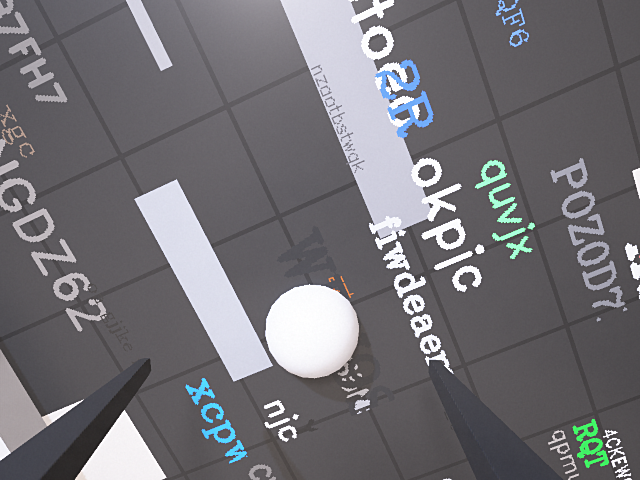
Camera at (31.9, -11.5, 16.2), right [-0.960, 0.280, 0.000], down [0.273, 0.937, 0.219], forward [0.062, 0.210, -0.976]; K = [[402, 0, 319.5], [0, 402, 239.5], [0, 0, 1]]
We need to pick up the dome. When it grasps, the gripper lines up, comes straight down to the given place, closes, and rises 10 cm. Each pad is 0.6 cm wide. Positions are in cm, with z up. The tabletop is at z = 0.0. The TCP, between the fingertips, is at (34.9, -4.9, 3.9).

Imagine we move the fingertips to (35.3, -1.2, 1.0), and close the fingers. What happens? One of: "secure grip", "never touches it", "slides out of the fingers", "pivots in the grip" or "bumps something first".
never touches it

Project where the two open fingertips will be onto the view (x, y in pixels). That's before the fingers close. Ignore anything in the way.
(200, 407) and (420, 408)

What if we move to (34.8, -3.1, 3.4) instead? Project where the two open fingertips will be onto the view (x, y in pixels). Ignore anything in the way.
(176, 401) and (438, 402)

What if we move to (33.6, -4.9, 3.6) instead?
(189, 350) and (462, 351)

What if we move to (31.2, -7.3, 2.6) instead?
(240, 259) and (508, 260)
